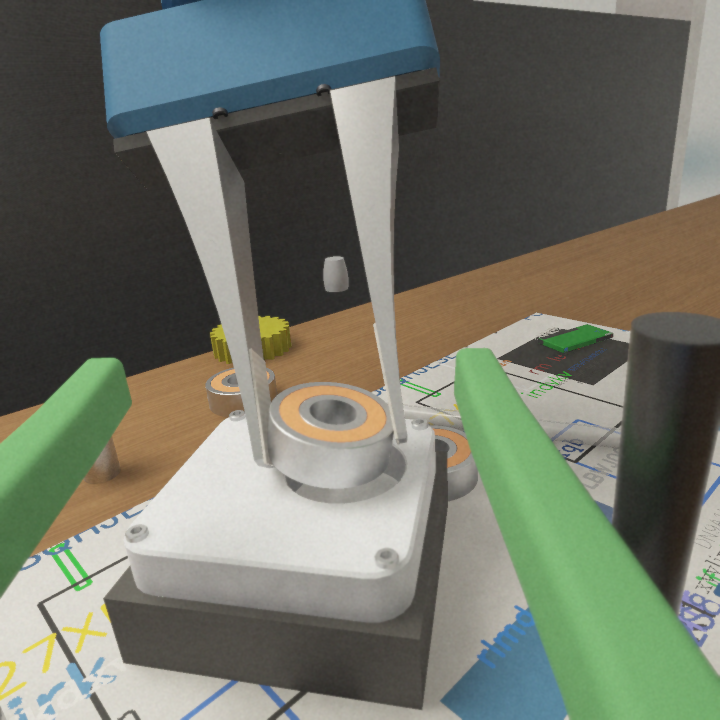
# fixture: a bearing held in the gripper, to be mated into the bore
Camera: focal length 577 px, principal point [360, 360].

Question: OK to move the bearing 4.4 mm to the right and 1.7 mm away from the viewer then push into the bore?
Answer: No. Tilt the bearing's back end 11° to the left and 4° away from the viewer, pivoting on its leading end. Then make that move, and push it straight in.

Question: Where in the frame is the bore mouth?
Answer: [345, 465]

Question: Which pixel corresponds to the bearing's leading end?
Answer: [328, 449]

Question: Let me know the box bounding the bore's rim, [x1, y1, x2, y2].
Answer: [284, 434, 405, 502]

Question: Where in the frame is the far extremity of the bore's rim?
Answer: [341, 435]

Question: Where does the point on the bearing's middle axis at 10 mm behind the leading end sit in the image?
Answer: [332, 420]

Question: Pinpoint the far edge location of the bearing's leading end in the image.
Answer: [327, 417]

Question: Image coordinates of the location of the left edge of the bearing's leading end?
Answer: [267, 446]

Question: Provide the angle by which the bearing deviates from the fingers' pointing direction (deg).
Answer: 44

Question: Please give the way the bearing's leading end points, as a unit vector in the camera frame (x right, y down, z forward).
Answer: [-0.12, 0.89, 0.43]

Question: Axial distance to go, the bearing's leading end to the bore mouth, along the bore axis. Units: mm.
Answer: 7.3 mm

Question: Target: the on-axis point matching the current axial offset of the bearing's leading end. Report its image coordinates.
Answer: [343, 444]

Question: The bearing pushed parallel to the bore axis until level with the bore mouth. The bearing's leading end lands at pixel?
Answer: [330, 470]
